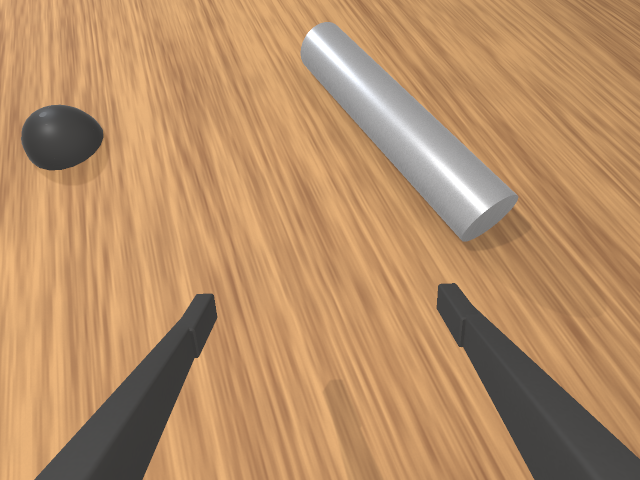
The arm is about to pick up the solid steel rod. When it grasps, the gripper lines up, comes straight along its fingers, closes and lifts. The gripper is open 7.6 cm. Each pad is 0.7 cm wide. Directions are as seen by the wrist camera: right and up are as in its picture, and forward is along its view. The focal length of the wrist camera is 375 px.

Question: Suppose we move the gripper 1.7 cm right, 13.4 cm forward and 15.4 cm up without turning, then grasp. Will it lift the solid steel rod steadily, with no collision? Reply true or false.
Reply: false
